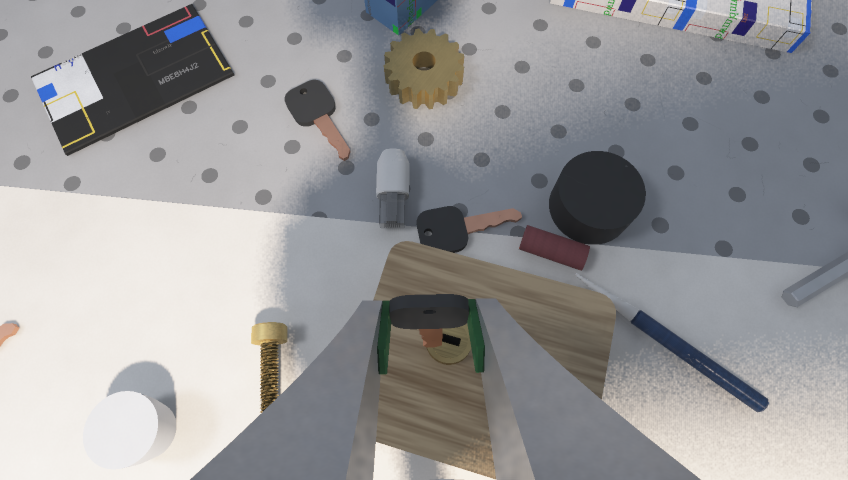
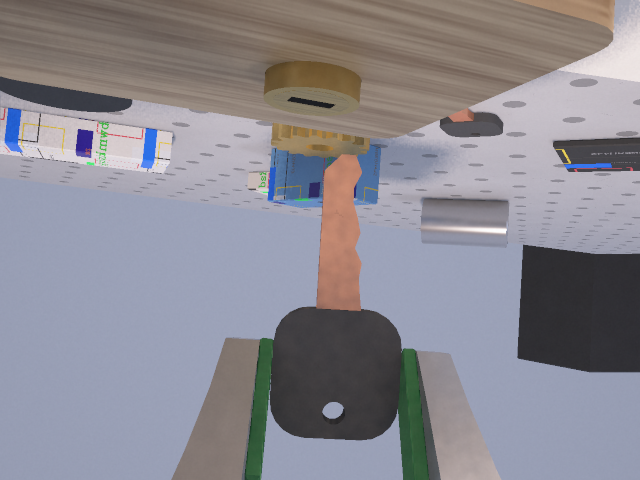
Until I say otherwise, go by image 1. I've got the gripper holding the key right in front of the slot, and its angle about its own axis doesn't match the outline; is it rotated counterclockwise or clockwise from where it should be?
It's rotated 17° counterclockwise from where it should be.

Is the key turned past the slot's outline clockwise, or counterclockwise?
counterclockwise

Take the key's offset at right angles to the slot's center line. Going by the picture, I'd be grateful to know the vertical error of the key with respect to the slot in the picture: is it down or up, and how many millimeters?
Down, 3.4 mm

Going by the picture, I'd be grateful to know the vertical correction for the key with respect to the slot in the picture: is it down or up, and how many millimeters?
Up, 3.4 mm

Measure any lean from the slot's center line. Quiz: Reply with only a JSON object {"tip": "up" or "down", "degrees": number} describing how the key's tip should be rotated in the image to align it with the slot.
{"tip": "up", "degrees": 4}

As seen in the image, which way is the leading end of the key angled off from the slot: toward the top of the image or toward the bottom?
bottom

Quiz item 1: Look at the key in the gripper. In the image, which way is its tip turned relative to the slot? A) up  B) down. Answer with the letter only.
B

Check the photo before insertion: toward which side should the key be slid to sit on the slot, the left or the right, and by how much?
The right, 7.2 mm
